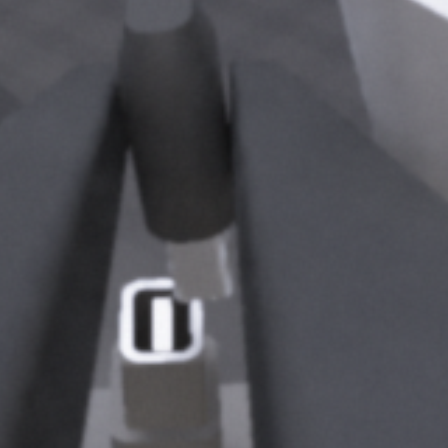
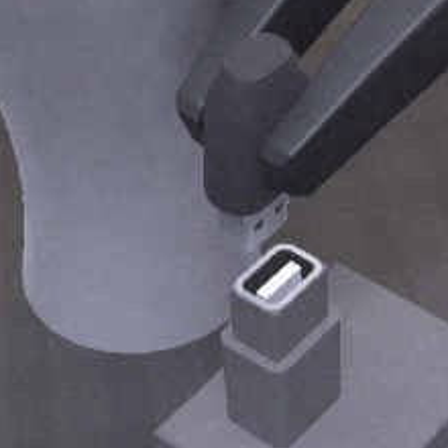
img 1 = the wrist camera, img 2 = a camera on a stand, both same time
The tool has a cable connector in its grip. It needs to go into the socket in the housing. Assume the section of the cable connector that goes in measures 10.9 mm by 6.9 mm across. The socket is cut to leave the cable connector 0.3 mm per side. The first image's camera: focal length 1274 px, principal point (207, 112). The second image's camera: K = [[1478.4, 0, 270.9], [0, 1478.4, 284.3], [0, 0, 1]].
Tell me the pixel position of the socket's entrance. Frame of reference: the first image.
(161, 319)
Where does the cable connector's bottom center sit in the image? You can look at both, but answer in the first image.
(203, 269)
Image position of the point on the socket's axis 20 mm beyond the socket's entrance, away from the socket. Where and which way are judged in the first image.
(155, 194)
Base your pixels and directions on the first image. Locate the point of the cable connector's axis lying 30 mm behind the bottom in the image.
(167, 60)
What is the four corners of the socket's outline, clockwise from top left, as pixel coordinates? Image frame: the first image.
(132, 288), (190, 285), (193, 352), (130, 354)
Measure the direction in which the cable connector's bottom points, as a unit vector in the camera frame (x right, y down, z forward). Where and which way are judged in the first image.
[0.12, 0.81, 0.57]
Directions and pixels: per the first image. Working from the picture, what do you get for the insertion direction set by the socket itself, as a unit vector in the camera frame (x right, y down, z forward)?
[0.02, 0.81, 0.59]
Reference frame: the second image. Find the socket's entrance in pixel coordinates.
(278, 276)
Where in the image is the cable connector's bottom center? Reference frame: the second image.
(251, 227)
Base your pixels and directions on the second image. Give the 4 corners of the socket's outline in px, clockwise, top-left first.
(238, 286), (283, 246), (318, 266), (273, 307)
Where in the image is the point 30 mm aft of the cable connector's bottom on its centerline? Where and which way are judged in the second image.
(256, 91)
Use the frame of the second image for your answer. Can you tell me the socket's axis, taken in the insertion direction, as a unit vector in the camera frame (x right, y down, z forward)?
[0.04, 0.68, 0.73]
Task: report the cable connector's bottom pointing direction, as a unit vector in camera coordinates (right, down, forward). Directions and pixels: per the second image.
[-0.04, 0.62, 0.78]
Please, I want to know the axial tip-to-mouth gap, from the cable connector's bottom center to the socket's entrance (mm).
8 mm
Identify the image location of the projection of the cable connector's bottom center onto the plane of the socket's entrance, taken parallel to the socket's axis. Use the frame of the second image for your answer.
(253, 262)
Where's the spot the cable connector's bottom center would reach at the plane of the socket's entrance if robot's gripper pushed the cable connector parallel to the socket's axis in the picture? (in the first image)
(204, 317)
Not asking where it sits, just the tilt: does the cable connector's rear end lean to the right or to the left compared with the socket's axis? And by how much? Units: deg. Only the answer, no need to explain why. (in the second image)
Right, 4°
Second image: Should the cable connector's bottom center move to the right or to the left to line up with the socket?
Right
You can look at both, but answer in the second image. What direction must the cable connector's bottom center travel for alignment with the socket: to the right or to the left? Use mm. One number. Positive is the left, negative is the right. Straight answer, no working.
-4
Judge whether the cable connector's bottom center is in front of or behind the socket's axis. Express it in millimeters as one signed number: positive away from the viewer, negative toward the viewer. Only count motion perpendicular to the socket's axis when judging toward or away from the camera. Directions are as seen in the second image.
3
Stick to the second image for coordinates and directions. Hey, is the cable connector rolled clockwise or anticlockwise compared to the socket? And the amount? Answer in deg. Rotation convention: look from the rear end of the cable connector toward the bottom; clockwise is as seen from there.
Clockwise, 1°
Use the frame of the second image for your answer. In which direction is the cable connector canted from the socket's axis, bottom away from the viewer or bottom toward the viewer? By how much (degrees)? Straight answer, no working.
Away, 5°
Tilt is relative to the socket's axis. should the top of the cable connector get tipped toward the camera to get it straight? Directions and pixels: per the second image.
no
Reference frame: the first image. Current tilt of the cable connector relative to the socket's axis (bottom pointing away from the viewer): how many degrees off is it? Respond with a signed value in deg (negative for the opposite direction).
-1
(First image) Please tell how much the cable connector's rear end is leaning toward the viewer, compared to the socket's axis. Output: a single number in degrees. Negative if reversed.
-1
